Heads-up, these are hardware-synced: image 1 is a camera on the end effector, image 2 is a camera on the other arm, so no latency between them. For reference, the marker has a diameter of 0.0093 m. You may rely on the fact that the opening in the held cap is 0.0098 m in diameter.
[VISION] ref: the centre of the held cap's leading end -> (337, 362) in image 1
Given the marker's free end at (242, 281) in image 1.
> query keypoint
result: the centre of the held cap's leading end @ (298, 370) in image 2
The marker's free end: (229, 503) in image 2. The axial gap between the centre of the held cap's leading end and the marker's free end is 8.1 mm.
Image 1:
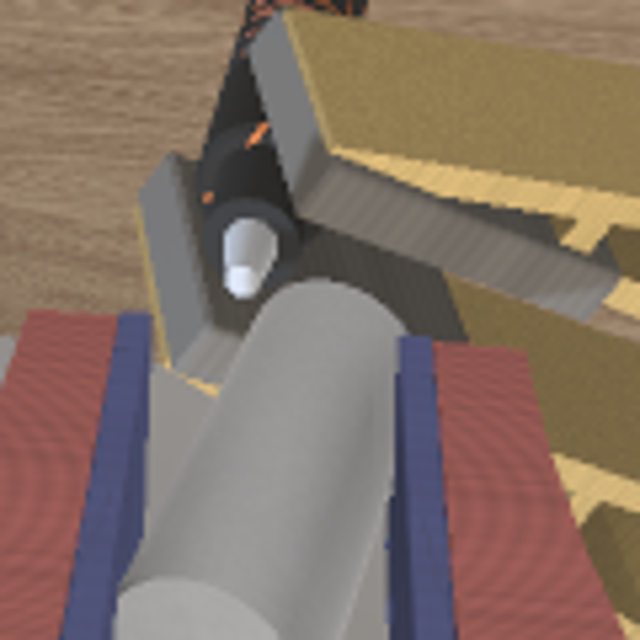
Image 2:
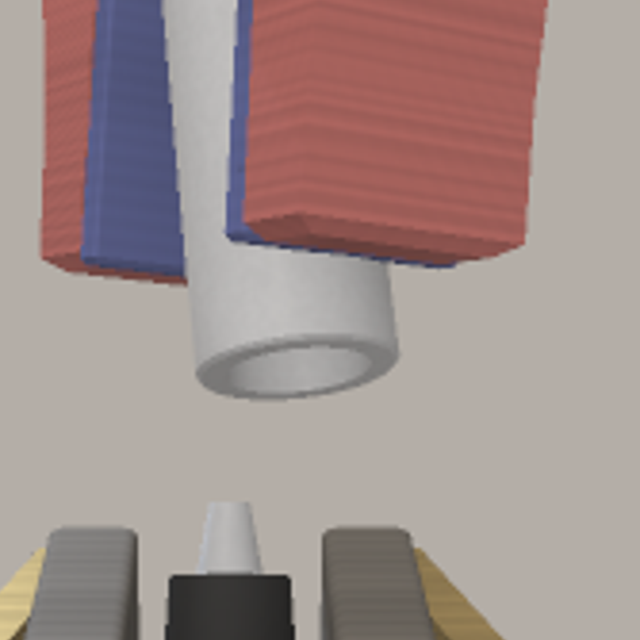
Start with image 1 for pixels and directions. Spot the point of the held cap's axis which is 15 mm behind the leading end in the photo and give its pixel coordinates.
(278, 501)

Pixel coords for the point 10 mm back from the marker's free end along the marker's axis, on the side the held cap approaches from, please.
(222, 363)

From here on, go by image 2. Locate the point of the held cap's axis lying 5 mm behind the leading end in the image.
(290, 300)

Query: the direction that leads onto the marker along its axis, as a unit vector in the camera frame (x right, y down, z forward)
[0.00, 0.96, -0.26]

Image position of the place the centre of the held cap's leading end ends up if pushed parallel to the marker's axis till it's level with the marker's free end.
(299, 493)

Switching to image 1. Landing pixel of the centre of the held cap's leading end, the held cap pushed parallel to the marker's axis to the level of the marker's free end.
(346, 295)

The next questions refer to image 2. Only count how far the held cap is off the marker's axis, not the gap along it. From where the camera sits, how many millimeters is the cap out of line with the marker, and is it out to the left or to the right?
5 mm, to the right

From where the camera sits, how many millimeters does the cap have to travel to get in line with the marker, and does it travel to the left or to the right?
5 mm, to the left

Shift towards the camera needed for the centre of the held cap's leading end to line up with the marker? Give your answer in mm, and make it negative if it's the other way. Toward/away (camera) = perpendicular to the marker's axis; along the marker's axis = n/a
-7

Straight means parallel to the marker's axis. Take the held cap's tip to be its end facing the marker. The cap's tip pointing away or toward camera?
toward

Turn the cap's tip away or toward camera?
away

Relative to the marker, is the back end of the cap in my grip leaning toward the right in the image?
No
